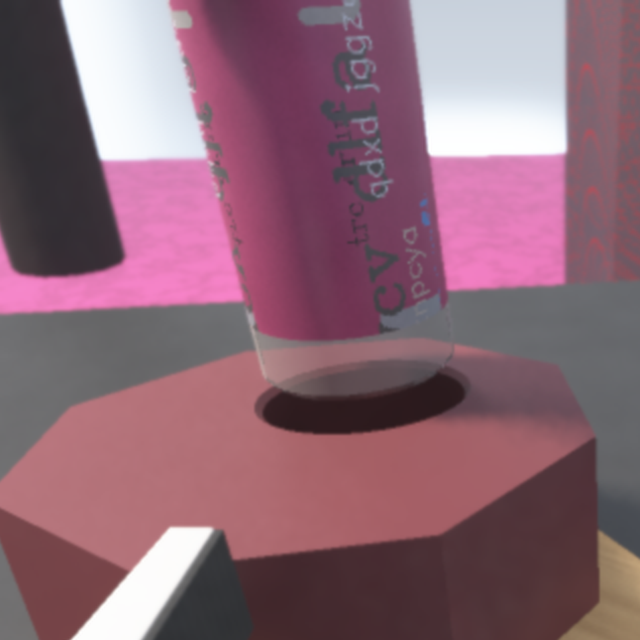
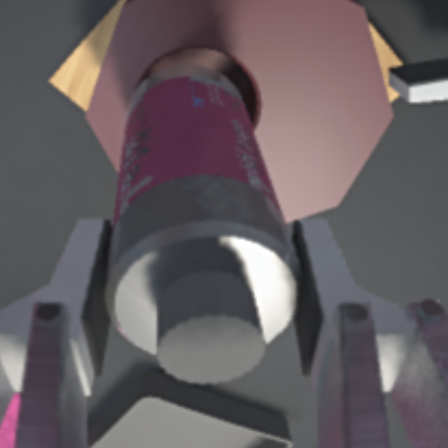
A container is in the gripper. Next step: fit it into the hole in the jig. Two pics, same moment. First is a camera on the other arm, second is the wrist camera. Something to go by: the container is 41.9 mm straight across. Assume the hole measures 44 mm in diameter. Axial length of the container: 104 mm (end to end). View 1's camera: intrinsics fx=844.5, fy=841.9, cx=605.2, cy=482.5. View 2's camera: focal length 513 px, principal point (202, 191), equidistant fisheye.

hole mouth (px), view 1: (365, 393)
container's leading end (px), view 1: (362, 364)
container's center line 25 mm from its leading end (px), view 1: (341, 254)
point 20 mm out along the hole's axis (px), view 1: (351, 305)
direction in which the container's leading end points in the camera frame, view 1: [0.03, 0.86, 0.51]
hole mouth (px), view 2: (197, 107)
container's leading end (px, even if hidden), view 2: (186, 117)
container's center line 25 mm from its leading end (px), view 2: (189, 151)
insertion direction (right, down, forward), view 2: [0.00, -0.55, 0.84]
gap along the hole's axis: 5.3 mm
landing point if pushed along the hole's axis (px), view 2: (186, 111)
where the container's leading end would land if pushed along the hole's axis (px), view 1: (365, 386)

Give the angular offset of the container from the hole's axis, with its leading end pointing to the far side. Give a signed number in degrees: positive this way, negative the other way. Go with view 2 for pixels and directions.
0

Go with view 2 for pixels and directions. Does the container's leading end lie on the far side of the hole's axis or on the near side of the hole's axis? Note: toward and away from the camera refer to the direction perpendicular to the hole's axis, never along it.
far side

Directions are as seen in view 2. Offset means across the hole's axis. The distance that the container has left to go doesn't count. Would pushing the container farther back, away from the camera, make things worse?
Yes

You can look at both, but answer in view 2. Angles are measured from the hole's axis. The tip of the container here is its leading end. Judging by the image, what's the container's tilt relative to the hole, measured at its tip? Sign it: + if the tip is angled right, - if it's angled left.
-4°

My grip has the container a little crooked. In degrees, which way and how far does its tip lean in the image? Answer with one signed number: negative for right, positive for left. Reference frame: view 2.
4°

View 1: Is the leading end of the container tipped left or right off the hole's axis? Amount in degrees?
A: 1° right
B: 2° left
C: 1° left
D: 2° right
D
